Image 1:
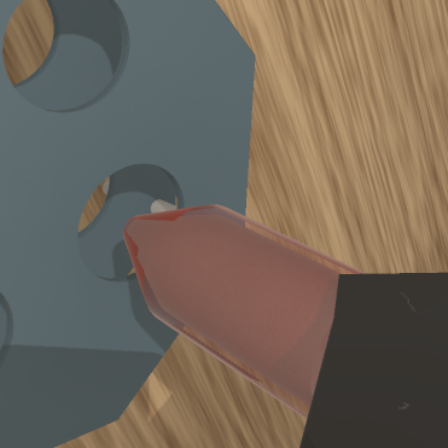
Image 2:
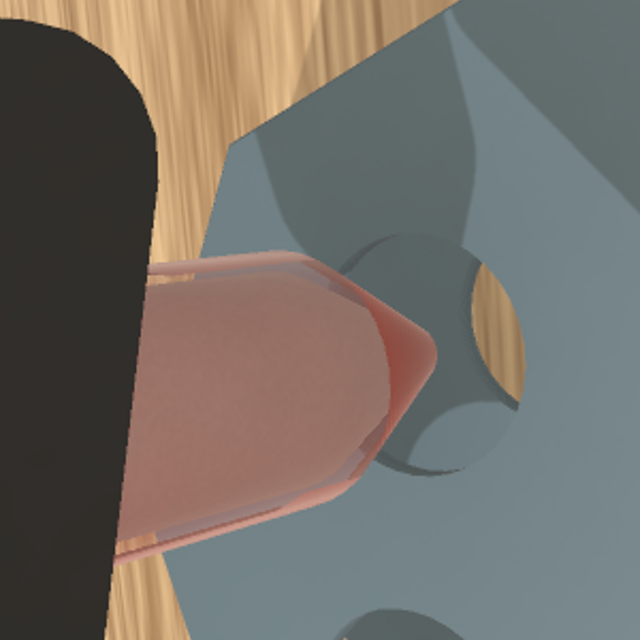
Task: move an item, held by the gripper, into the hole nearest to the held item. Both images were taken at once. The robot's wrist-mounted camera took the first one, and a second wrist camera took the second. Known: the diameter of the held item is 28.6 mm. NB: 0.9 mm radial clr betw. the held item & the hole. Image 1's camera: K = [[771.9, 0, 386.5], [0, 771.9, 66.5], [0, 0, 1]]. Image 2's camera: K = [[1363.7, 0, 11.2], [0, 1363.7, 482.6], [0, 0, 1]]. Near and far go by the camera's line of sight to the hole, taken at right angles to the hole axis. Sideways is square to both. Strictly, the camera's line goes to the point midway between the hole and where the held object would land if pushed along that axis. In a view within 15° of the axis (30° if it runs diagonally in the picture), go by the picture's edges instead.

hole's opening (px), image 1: (134, 222)
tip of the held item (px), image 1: (135, 229)
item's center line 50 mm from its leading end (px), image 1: (267, 304)
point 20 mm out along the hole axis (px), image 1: (181, 244)
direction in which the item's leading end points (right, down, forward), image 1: [-0.76, -0.19, 0.62]
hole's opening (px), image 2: (412, 356)
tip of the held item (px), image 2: (411, 354)
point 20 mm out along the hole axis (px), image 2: (309, 384)
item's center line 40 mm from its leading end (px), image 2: (192, 398)
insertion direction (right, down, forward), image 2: [0.77, -0.22, 0.60]
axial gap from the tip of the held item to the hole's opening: 1.9 mm
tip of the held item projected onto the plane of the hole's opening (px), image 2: (420, 352)
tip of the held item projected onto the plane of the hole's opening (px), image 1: (131, 227)
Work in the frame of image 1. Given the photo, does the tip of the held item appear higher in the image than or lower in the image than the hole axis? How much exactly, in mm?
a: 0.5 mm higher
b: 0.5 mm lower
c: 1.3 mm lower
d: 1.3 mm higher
c
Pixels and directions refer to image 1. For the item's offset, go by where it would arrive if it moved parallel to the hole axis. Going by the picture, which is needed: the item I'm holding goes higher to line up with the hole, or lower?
higher
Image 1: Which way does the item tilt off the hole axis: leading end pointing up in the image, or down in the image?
up
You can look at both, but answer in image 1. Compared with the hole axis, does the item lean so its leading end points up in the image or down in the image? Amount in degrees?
up, 3°
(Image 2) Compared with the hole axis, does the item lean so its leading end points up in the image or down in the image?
down
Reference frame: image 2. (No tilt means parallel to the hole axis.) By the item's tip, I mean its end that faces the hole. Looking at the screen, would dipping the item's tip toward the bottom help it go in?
No
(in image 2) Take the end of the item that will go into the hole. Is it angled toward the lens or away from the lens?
Away from the lens
